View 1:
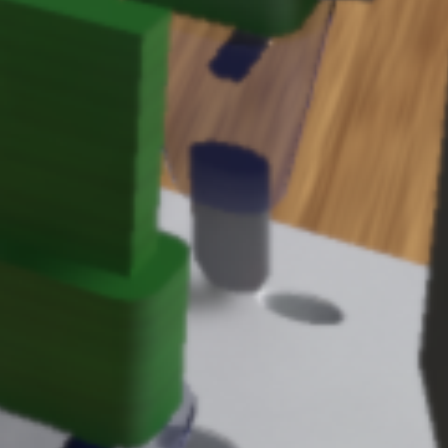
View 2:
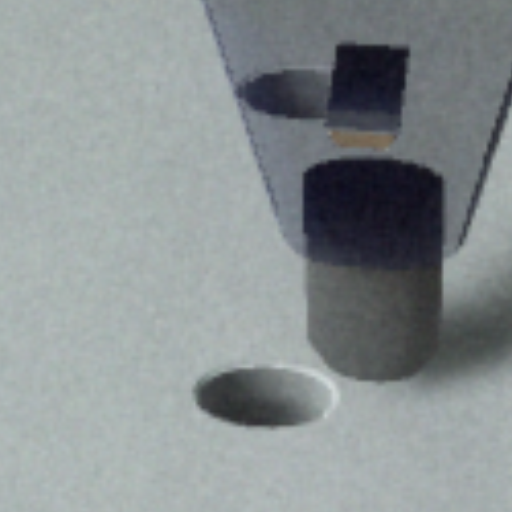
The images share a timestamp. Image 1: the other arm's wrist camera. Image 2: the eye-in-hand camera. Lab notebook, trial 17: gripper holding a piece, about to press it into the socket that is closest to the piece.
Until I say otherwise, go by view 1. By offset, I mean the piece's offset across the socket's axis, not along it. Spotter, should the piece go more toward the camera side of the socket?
Yes
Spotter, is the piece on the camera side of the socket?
No
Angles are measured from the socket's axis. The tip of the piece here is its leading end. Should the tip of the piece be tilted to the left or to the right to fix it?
The tip should be tilted to the left.
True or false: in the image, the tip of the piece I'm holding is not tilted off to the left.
True
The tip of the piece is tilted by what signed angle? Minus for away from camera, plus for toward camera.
-9°
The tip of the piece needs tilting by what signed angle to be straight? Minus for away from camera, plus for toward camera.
+9°
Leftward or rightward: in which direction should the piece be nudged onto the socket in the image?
Rightward
